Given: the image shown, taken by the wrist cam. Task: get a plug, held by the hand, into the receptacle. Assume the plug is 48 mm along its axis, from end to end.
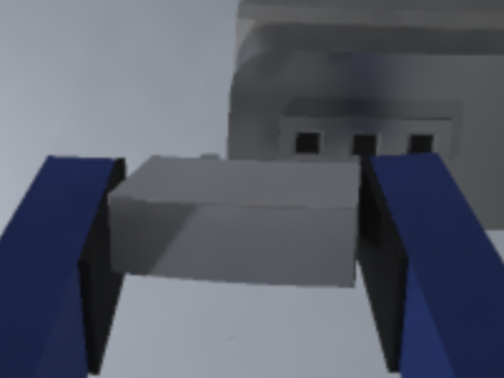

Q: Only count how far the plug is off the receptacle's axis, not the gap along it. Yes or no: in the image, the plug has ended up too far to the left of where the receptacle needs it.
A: Yes

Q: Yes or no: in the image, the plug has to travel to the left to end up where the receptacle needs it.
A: No

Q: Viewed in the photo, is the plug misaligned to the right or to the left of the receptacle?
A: Left

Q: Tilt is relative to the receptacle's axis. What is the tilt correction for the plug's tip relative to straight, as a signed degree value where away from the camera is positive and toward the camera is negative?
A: -7°

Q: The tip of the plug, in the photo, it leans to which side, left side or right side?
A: right

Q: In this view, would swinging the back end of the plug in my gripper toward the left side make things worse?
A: Yes

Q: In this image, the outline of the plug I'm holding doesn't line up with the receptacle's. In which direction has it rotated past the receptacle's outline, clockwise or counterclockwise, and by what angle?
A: Counterclockwise, 3°.

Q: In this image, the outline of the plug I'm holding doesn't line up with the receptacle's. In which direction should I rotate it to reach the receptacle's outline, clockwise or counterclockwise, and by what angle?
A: Clockwise, 3°.

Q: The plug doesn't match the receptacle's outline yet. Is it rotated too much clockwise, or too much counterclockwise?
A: It's rotated too much counterclockwise.
